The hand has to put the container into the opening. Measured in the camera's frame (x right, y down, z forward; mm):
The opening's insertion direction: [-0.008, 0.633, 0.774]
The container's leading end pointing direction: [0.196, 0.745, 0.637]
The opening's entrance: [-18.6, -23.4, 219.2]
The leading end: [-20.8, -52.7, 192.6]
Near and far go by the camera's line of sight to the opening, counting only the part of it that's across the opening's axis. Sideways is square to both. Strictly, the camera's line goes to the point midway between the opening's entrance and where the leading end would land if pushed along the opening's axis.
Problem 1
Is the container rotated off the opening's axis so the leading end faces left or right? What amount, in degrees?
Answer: Right, 10 deg
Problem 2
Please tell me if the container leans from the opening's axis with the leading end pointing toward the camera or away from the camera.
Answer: Toward
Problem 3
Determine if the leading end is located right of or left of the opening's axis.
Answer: Left
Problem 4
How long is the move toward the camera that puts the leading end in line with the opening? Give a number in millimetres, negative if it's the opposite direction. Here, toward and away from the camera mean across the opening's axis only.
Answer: 6.1
